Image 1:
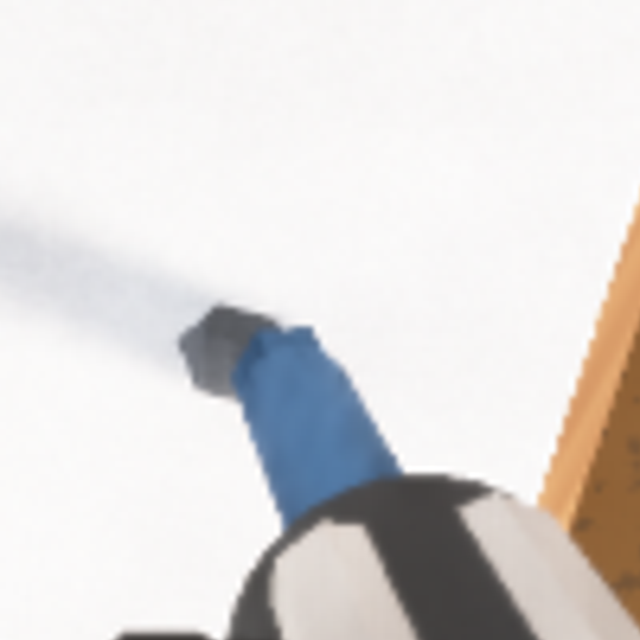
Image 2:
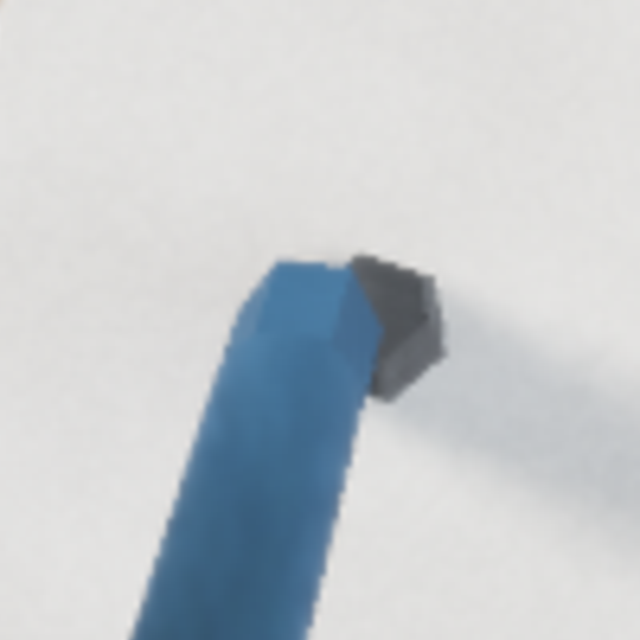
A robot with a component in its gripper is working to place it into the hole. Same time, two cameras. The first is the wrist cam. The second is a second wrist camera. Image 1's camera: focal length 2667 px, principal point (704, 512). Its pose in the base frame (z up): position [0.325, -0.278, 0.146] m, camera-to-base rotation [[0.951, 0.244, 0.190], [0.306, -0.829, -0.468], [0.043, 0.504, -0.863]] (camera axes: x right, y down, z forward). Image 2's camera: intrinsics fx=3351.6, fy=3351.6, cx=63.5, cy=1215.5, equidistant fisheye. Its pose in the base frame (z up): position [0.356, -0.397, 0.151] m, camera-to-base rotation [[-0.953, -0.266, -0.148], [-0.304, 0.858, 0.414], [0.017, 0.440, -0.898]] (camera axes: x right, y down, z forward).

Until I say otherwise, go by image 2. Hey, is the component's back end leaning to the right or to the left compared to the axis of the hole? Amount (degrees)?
Left, 11 degrees
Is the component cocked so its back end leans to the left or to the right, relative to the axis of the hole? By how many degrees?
Left, 11 degrees
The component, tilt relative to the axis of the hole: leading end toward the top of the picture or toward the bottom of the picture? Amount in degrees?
Up, 15 degrees
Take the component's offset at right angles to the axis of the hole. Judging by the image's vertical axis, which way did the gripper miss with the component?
Up
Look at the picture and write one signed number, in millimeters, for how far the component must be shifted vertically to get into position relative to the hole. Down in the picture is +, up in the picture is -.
+0.9 mm
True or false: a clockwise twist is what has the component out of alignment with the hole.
False
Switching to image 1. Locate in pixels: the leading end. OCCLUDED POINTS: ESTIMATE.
(284, 373)
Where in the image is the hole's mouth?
(236, 355)
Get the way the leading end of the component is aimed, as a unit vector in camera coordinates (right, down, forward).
[-0.24, -0.25, 0.94]
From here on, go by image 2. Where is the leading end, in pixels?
(310, 315)
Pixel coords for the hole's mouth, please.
(374, 328)
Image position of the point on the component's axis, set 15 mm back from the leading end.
(274, 444)
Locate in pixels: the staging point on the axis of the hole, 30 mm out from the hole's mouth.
(443, 452)
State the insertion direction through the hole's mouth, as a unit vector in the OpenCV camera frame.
[-0.02, -0.44, 0.90]
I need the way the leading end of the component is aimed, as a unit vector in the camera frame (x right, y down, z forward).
[0.18, -0.65, 0.74]
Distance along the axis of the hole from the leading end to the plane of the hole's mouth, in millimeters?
1.3 mm
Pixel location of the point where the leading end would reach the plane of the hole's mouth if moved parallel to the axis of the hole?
(308, 311)
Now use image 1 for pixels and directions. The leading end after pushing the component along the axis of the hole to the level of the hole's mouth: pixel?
(286, 365)
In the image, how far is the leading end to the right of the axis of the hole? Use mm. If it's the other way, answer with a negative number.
3.7
